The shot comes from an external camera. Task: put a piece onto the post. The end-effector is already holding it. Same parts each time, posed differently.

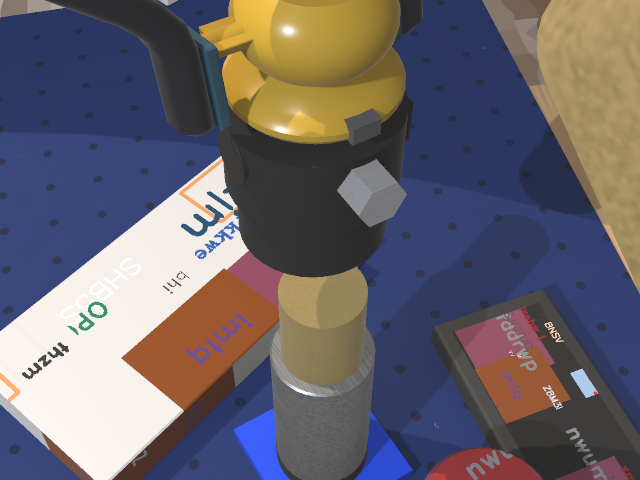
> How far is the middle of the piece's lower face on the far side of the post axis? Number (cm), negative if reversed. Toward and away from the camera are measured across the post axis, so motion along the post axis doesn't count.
-0.09
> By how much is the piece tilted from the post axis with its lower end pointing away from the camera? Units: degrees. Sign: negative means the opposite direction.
-3
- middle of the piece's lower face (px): [312, 220]
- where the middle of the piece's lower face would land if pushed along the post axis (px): [312, 293]
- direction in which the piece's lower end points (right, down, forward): [-0.01, 0.66, 0.75]

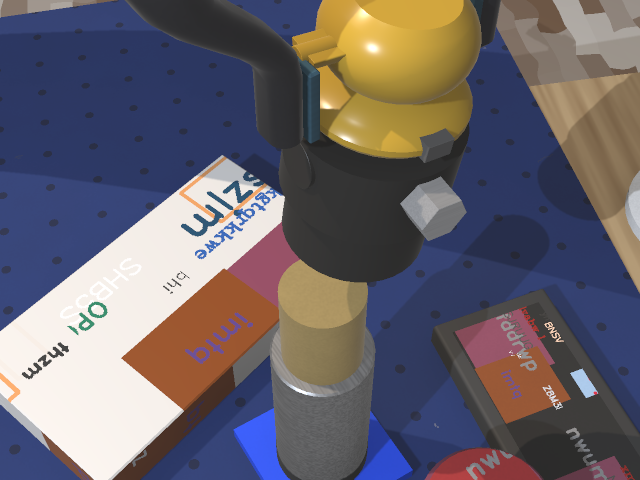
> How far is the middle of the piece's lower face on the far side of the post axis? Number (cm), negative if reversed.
0.24
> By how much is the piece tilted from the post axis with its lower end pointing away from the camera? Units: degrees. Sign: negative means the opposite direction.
-2
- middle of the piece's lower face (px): [352, 226]
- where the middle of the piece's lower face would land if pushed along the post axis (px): [350, 283]
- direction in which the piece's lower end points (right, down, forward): [-0.13, 0.64, 0.76]

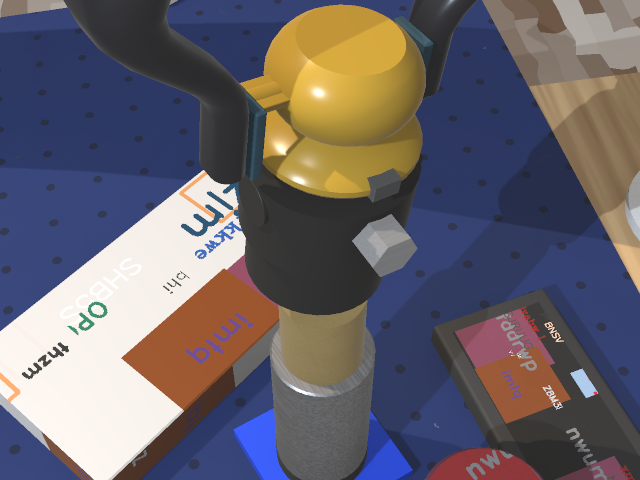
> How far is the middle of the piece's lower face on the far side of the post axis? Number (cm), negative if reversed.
-0.14
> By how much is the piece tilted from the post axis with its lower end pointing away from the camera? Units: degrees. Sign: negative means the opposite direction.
-2
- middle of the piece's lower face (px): [315, 258]
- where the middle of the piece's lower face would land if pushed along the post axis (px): [315, 295]
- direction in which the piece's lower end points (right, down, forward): [-0.11, 0.64, 0.76]

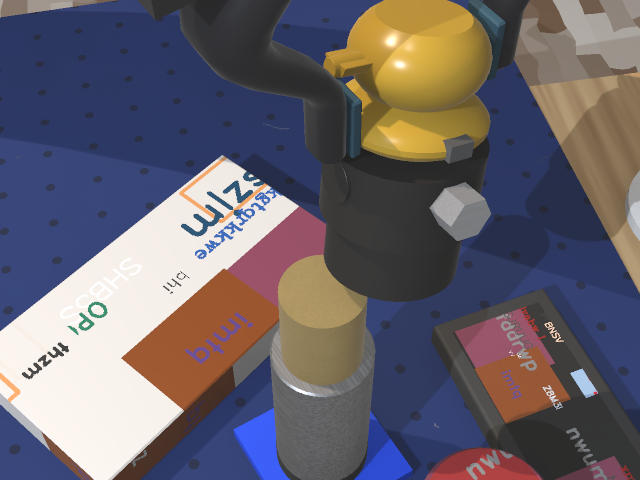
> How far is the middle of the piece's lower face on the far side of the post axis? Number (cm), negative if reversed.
0.76
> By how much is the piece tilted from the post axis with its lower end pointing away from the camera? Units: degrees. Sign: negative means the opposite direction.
-15
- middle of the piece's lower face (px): [389, 259]
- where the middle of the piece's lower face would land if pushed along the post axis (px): [388, 270]
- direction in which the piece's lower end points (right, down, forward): [-0.07, 0.80, 0.60]
